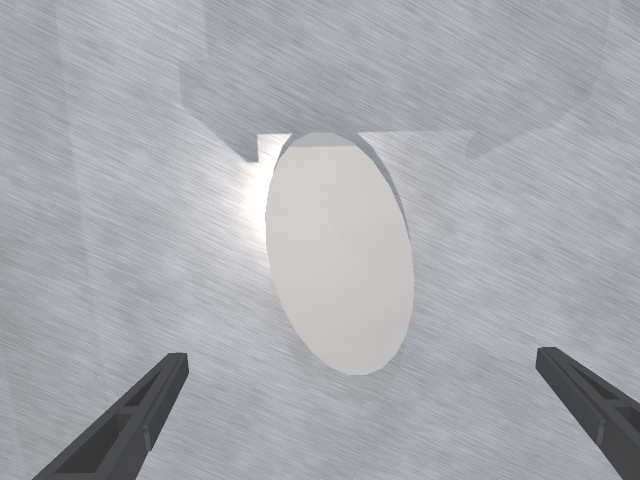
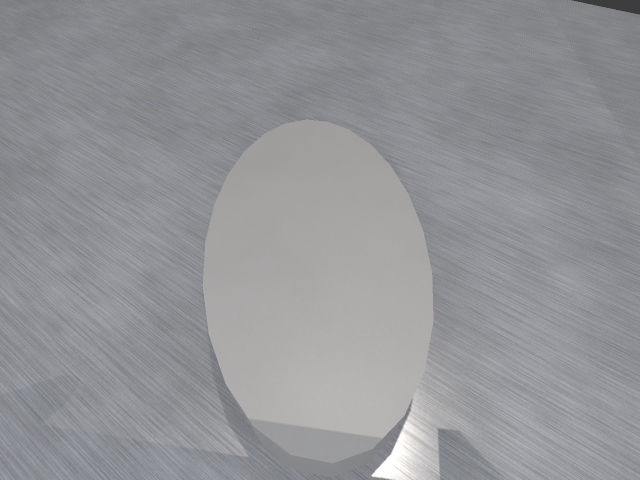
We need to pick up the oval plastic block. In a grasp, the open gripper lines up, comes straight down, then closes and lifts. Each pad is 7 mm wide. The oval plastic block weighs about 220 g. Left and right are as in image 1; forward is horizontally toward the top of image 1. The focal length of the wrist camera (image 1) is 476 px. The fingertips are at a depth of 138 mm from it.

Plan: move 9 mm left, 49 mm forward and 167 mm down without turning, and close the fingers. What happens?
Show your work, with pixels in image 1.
Open fingertips: (242, 141) and (411, 138)
Their height above the table: 5 mm
Way in: clear.
The fingers overlap it by 18 mm from their tips.
They meet a corner or a slope.
That's too steep for friction to hold.
Answer: It slips out as the fingers close.
